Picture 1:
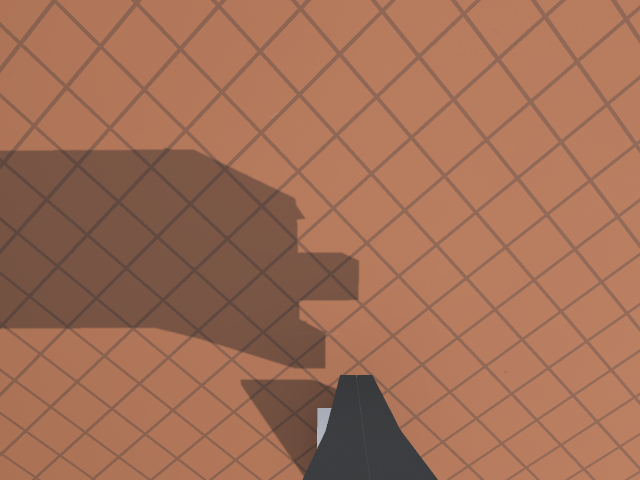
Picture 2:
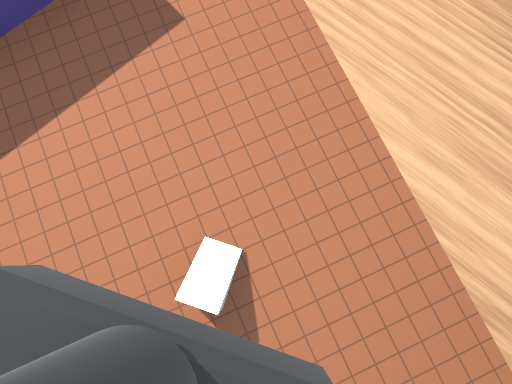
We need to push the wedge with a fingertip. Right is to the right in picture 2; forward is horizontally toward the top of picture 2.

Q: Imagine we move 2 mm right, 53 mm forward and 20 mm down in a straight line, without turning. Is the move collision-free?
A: No
